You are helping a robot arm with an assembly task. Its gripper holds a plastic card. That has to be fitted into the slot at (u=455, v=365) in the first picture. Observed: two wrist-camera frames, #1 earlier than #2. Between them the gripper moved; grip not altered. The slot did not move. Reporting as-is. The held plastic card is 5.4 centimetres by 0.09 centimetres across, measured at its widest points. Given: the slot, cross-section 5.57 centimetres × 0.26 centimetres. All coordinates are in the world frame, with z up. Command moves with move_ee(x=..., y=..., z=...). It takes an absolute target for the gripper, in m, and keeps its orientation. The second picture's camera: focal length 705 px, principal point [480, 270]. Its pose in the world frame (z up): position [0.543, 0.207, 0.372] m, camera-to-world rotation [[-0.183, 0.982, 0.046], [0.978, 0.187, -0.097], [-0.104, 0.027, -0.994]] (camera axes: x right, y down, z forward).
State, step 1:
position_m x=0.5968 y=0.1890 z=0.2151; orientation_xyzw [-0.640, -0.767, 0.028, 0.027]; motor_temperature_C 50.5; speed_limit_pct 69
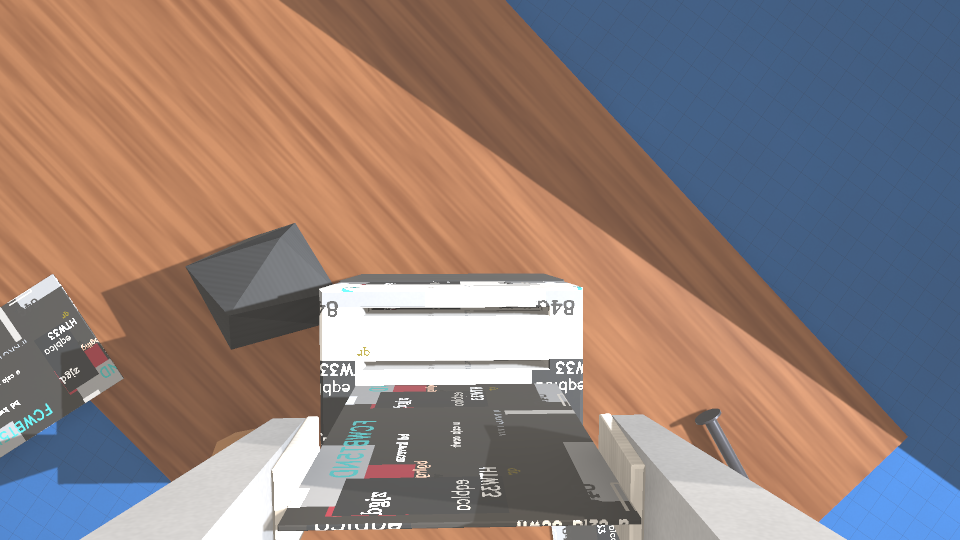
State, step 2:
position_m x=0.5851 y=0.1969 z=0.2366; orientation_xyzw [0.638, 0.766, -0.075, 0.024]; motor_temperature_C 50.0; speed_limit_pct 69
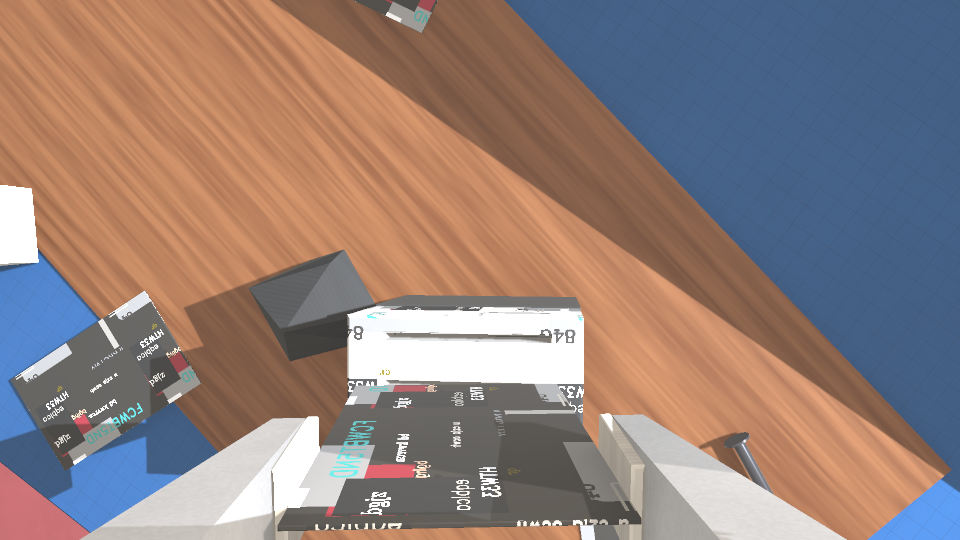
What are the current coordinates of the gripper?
x=0.5851 y=0.1969 z=0.2366
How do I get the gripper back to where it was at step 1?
move_ee(x=0.5968, y=0.1890, z=0.2151)
